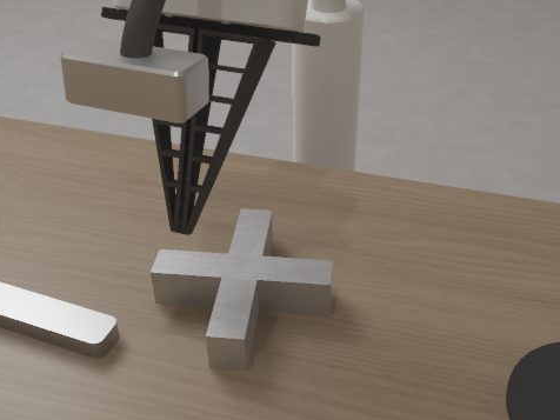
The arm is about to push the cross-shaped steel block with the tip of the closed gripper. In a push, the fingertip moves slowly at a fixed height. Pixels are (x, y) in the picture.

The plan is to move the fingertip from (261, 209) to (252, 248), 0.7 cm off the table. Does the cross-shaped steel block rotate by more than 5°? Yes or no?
No

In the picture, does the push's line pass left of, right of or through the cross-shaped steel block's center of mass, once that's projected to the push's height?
Through it

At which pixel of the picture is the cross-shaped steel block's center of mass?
(243, 282)

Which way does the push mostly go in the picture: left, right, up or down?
down
